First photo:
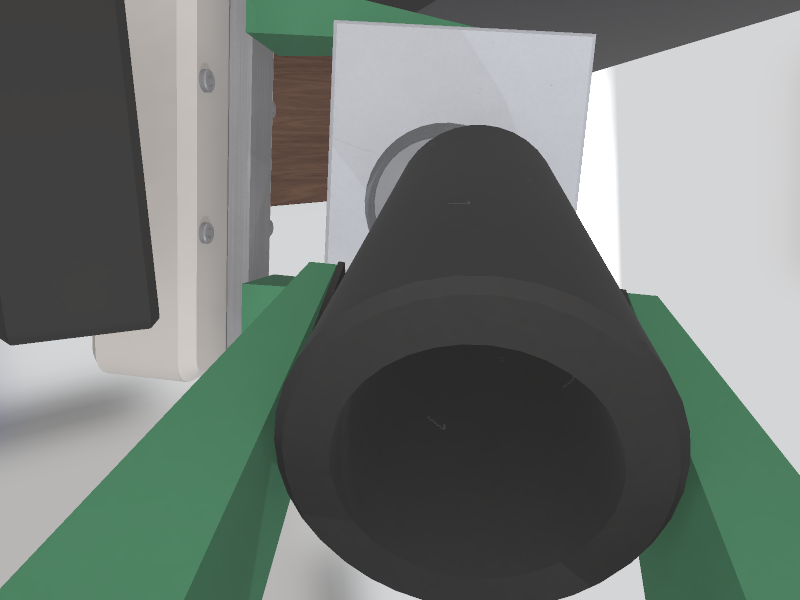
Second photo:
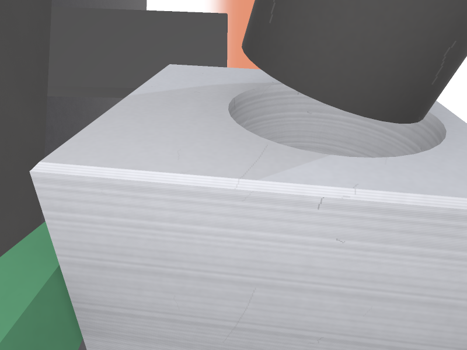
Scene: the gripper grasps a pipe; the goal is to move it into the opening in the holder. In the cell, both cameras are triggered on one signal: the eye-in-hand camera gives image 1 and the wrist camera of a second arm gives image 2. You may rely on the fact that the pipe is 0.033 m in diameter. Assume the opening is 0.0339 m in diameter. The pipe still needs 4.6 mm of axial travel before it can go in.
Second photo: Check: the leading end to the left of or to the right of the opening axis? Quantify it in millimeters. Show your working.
Leading end at (331, 73), opening at (330, 110)
Gap along the axis ≈ 4.6 mm
Pushed straight in, it lands at (327, 99)
Its miss has a component of 5.0 px to the left
Scale that way ≈ 5.95 px/mm
Offset = 5.0 / 5.95 = 0.8 mm
Answer: left, 0.8 mm
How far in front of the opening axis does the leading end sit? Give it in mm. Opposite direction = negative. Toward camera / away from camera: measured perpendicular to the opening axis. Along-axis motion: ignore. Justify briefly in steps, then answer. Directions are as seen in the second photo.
Leading end at (331, 73), opening at (330, 110)
Gap along the axis ≈ 4.6 mm
Pushed straight in, it lands at (327, 99)
Its miss has a component of 10.8 px away from the viewer
Scale that way ≈ 1.75 px/mm
Offset = 10.8 / 1.75 = 6.2 mm
Answer: -6.2
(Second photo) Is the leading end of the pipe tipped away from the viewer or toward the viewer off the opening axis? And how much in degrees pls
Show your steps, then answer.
If it were straight, the pipe would be seen about 78° from end-on
It's seen about 77° from end-on
Its back end leans 78 - 77 = 1° toward the viewer, so its leading end points away from the viewer
Answer: away, 1 deg
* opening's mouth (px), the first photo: (443, 205)
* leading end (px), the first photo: (475, 208)
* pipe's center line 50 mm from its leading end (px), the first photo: (474, 314)
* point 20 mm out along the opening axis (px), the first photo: (448, 205)
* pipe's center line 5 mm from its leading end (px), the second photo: (345, 45)
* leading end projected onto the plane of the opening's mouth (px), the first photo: (473, 208)
